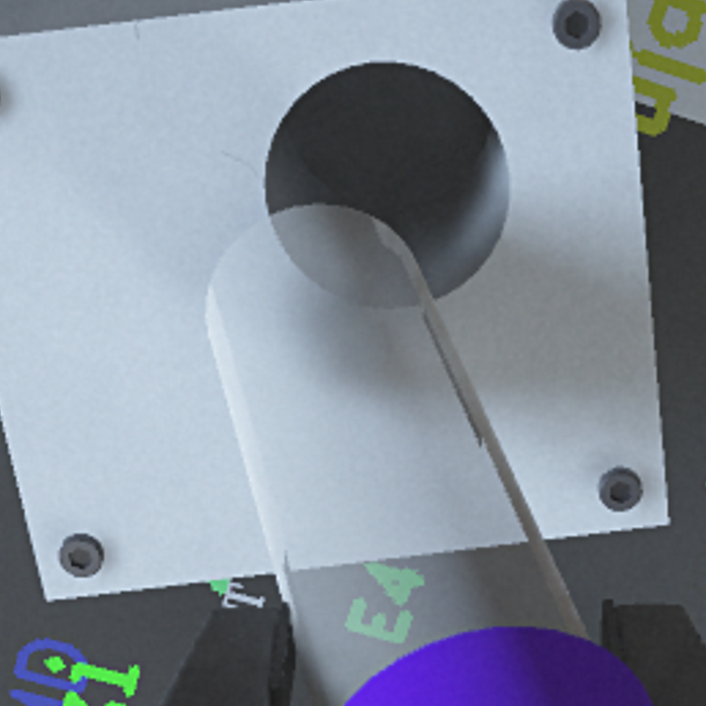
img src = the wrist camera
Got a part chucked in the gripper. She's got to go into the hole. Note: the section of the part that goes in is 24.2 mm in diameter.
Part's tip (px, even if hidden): (314, 304)
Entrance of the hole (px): (388, 188)
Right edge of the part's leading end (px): (411, 303)
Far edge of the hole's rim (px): (380, 308)
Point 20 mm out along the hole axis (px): (388, 238)
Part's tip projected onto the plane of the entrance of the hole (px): (316, 289)

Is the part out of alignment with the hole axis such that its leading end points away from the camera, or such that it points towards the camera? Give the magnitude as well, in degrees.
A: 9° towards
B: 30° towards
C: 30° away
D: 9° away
A

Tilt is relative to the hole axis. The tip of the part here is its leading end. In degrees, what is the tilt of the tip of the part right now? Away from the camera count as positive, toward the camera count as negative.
-9°

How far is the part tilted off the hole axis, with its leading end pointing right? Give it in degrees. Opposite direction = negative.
-12

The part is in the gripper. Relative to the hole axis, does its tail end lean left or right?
Right

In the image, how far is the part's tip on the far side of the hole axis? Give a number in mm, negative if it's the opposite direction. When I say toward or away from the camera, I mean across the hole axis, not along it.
11.8

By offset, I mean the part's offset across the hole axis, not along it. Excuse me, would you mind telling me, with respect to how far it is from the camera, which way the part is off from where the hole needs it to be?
Too far from the camera
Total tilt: 15°
